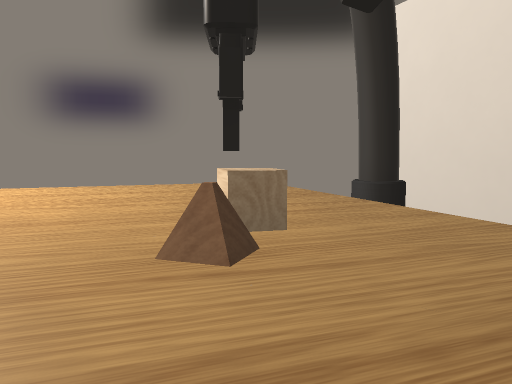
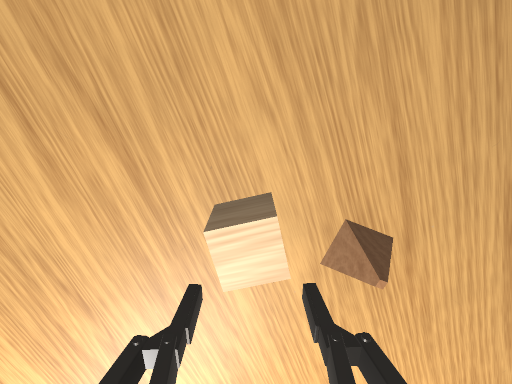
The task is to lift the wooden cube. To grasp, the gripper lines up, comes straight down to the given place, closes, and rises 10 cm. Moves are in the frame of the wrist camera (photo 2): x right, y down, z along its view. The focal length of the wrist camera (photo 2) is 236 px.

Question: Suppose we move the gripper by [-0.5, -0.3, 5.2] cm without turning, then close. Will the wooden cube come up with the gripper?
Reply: No
